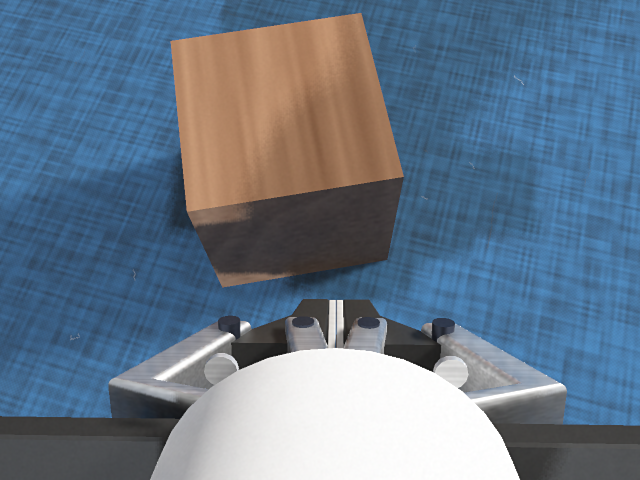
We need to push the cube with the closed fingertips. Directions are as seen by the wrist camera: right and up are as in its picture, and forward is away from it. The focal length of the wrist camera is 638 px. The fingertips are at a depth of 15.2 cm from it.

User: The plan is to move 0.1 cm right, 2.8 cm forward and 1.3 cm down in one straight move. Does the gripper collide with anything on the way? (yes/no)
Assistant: no

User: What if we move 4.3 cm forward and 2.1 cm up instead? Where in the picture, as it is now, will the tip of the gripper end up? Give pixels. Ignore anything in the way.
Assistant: (332, 250)

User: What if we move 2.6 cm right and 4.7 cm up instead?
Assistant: (445, 145)

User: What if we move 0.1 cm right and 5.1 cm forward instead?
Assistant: (335, 316)
